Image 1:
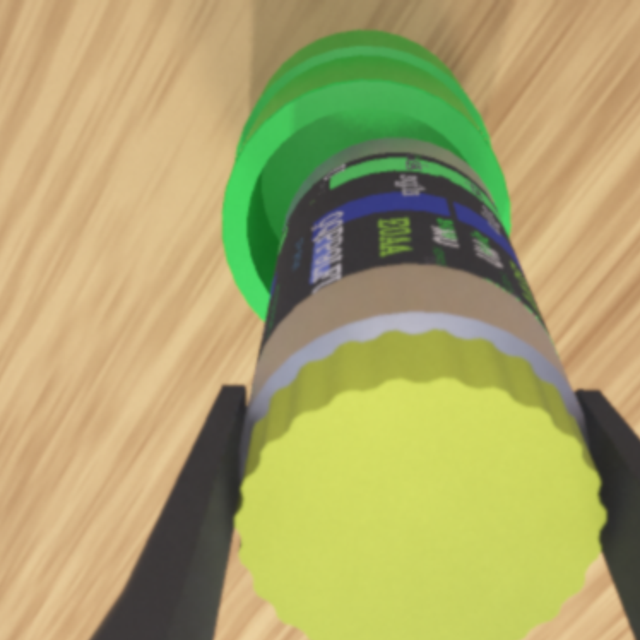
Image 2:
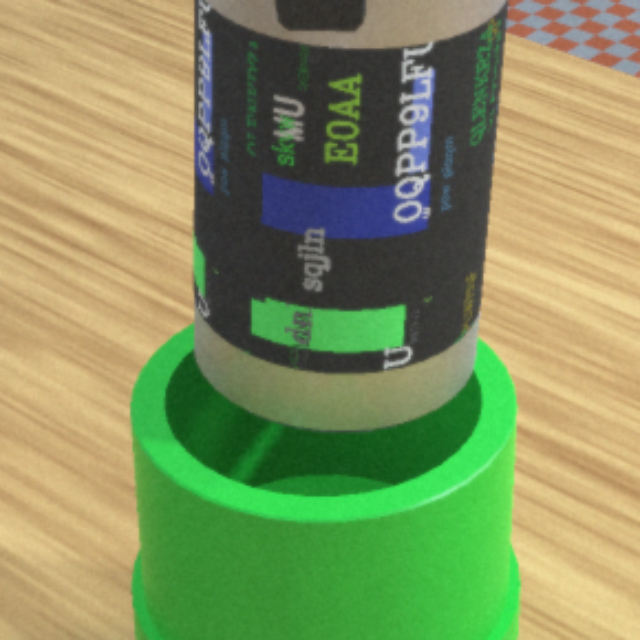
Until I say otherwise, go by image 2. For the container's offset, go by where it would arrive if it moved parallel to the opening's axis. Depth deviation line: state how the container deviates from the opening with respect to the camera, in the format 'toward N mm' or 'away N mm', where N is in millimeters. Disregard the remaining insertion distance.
away 5.2 mm
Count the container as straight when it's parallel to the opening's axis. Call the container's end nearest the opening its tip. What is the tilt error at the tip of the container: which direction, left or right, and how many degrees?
Left, 3°
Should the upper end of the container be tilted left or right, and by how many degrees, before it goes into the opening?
Left, 3 degrees
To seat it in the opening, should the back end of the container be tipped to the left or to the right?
left
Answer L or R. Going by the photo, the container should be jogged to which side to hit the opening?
L
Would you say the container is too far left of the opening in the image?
No
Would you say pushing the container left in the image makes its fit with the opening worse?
No
